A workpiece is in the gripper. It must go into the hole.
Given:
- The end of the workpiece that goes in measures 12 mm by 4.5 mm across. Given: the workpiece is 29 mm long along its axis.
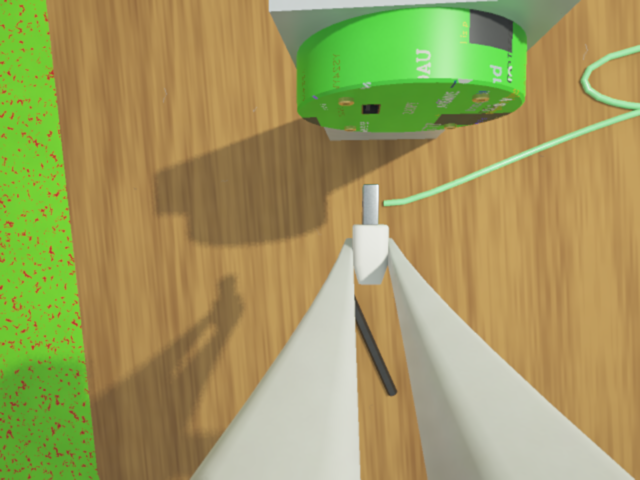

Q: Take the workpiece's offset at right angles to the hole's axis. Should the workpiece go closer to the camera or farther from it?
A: Farther
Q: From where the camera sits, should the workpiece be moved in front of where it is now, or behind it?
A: behind
